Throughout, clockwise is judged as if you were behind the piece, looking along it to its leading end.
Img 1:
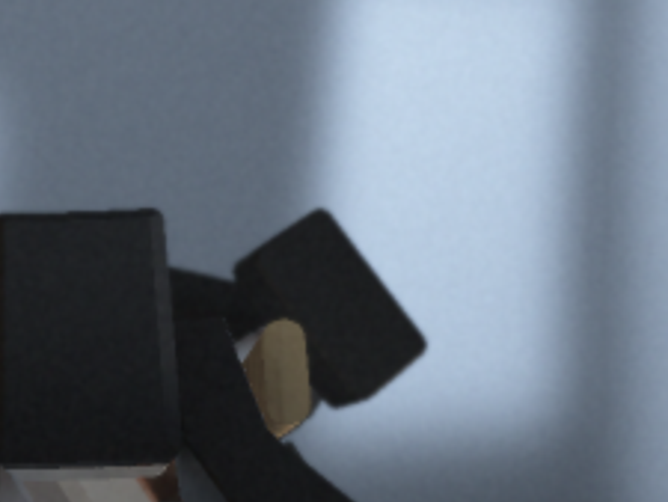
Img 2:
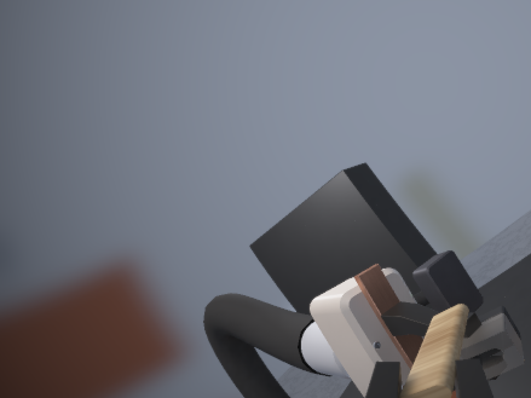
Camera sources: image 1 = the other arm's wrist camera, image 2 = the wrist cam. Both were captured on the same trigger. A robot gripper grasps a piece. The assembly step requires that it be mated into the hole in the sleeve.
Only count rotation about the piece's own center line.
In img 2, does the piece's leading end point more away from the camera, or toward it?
Away

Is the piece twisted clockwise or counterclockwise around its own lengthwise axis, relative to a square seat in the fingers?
Counterclockwise
